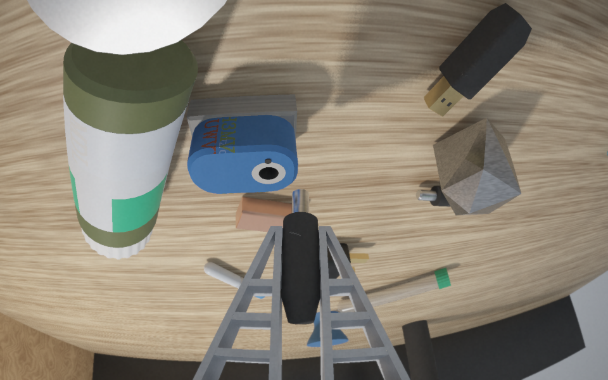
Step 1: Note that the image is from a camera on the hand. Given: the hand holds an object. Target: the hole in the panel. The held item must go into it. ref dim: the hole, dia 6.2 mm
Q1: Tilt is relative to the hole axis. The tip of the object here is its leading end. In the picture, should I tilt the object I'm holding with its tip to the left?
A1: Yes
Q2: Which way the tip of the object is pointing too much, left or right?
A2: It points too much to the right.
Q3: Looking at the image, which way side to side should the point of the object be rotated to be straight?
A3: Left
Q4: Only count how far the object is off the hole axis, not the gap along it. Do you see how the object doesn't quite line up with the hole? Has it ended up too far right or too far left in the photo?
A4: It's ended up too far right.
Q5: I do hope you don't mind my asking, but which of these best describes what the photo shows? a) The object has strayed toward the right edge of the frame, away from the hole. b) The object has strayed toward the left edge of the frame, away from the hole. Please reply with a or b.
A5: a
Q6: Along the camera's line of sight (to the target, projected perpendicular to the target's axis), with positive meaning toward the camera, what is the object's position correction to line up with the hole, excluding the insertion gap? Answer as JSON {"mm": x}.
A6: {"mm": 7.5}
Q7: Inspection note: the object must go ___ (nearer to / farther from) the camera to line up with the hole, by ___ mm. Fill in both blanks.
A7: Nearer to, 7.5 mm
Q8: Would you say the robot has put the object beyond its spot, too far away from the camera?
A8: Yes
